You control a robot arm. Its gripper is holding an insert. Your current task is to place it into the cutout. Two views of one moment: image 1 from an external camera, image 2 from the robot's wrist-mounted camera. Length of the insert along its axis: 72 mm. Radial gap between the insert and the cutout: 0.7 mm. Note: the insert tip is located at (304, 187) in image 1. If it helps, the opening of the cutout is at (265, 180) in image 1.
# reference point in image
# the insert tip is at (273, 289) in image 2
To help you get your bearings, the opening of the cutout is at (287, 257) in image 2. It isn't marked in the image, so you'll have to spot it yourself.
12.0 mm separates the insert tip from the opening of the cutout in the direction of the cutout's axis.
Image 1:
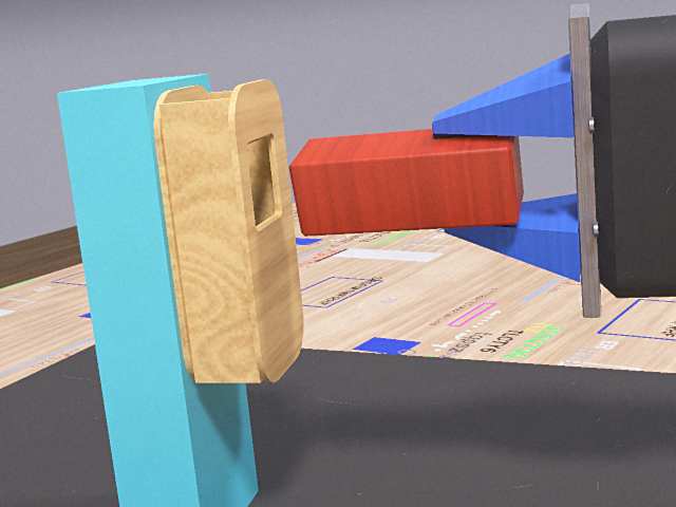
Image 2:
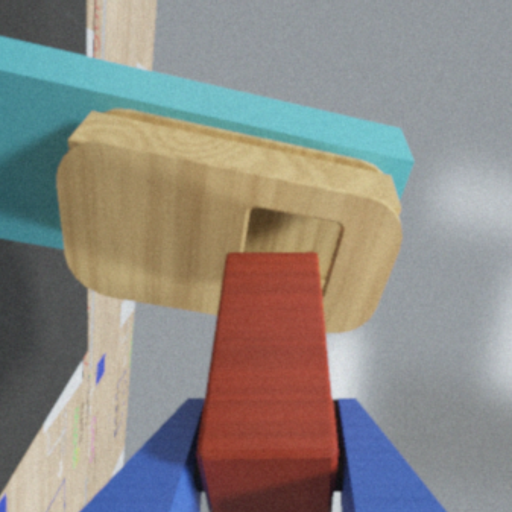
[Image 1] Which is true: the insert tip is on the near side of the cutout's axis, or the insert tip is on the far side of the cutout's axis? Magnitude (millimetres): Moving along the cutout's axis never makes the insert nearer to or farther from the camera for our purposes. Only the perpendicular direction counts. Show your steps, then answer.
Image 1: leading end at (304, 187), cutout at (265, 180)
Image 2: leading end at (273, 289), cutout at (287, 257)
Let g be the gap along the axis, d the offset away from image 1's camera, and s the offset downward in image 1
s ≈ 2.8 mm
In image 1 it looks 12.9 mm out along the axis: 0.95 g + 0.32 d = 12.9
In image 2 it looks 9.2 mm out along the axis: 0.52 g + 0.81 d - 0.28 s = 9.2
Solving: g = 12.0 mm, d = 4.6 mm
=> Far side, 4.6 mm
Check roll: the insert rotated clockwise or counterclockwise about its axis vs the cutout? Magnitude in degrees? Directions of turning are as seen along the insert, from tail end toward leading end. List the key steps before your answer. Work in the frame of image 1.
Across its leading end, its midline runs from (297, 154) to (309, 219)
Matched to the cutout, that would run from (299, 152) to (308, 221)
So it's rolled about 12° counterclockwise
=> Counterclockwise, 12°
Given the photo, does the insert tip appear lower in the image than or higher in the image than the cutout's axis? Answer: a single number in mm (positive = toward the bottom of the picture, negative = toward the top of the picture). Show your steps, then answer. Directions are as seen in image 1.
Leading end at (304, 187), cutout at (265, 180)
Gap along the axis ≈ 12.0 mm
Pushed straight in, it lands at (270, 189)
Its miss has a component of 8.3 px toward the bottom of the picture
Scale that way ≈ 2.97 px/mm
Offset = 8.3 / 2.97 = 2.8 mm
=> 2.8
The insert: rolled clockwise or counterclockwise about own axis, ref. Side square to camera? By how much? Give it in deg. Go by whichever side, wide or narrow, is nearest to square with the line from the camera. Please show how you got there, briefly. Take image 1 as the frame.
Across its leading end, its midline runs from (297, 154) to (309, 219)
Square to the camera, that would run from (301, 152) to (306, 222)
So it's rolled about 21° counterclockwise
=> Counterclockwise, 21°
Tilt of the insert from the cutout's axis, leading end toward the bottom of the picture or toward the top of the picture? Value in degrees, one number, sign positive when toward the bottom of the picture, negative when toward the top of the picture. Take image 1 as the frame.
1
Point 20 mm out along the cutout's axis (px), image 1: (322, 177)
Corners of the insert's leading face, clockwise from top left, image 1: (306, 142), (318, 205), (301, 233), (288, 166)
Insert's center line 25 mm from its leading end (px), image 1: (376, 182)
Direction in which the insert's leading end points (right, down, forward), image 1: [-0.96, 0.05, 0.27]
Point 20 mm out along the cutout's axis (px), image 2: (287, 295)
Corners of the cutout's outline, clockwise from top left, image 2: (250, 207), (342, 225), (320, 300), (237, 286)
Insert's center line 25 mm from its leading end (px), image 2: (272, 343)
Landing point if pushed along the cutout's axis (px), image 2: (274, 267)
